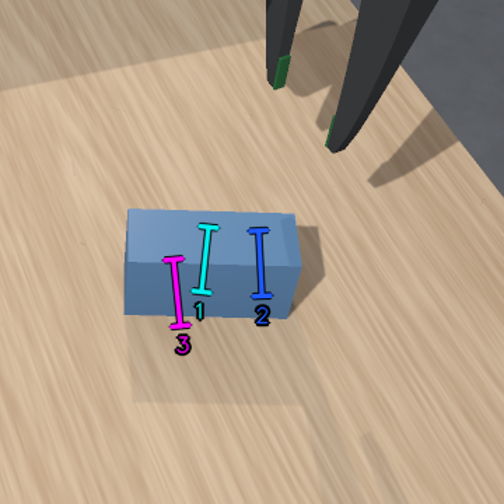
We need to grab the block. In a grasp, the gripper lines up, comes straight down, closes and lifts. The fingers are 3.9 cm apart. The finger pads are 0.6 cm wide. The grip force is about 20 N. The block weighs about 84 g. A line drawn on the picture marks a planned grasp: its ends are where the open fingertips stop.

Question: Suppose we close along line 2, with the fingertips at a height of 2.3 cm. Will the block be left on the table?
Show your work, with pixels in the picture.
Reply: Open fingertips: [261, 296] and [258, 230]
Way in: clear.
The fingers overlap it by 1.6 cm from their tips.
Width at the pads: 3.1 cm
Once gripped, the pads press on it head-on.
Weight: about 84 g
Center of mass: [208, 264], 2.4 cm horizontally from the middle of where it's gripped
The pads can hold that.
Answer: No
